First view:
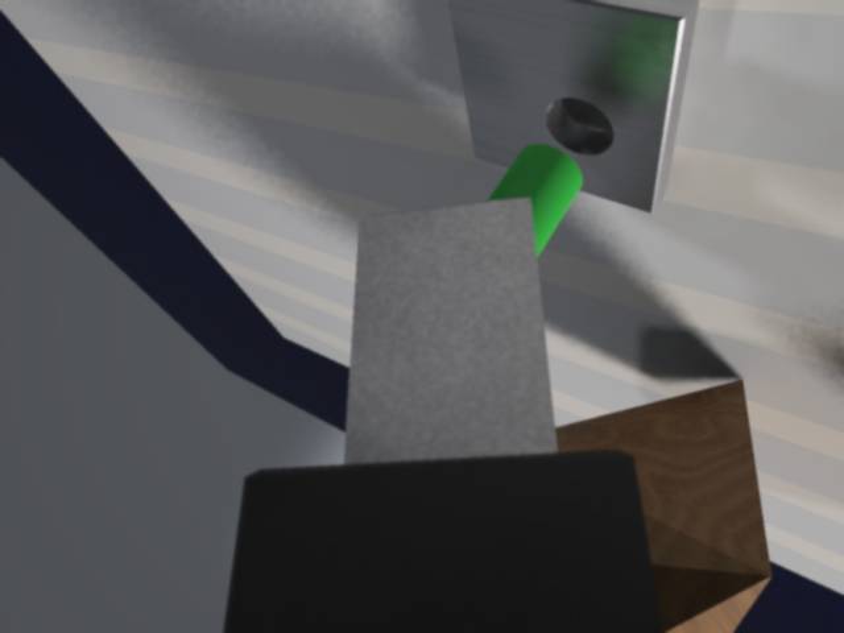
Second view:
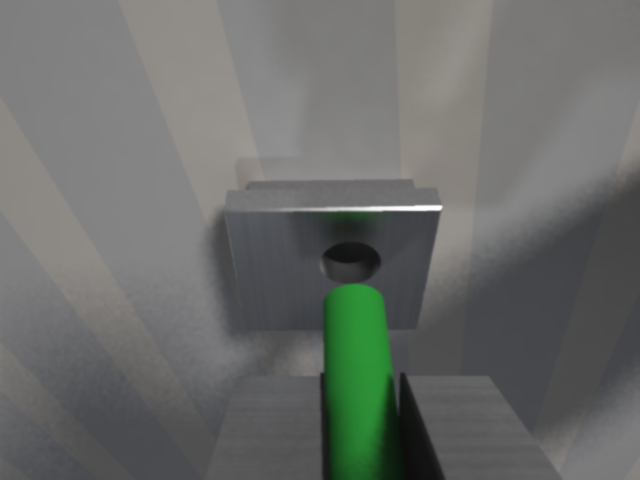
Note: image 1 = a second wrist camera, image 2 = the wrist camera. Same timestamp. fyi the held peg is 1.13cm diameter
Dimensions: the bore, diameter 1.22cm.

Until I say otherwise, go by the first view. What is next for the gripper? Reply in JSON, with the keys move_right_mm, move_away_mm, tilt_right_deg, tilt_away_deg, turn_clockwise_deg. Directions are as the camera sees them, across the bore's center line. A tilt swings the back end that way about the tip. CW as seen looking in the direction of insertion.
{"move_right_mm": 0.1, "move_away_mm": -0.1, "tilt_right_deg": 0, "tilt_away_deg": 0, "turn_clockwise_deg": 0}
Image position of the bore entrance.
(578, 127)
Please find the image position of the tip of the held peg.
(549, 170)
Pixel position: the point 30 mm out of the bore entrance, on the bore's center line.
(490, 262)
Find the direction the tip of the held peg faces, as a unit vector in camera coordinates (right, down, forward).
[0.53, -0.78, 0.35]
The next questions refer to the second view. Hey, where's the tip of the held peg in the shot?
(353, 304)
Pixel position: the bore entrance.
(350, 263)
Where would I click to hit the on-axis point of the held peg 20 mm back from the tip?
(360, 404)
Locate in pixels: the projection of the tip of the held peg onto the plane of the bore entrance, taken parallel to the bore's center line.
(350, 264)
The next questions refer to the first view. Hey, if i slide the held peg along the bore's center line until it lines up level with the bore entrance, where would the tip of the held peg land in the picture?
(577, 127)
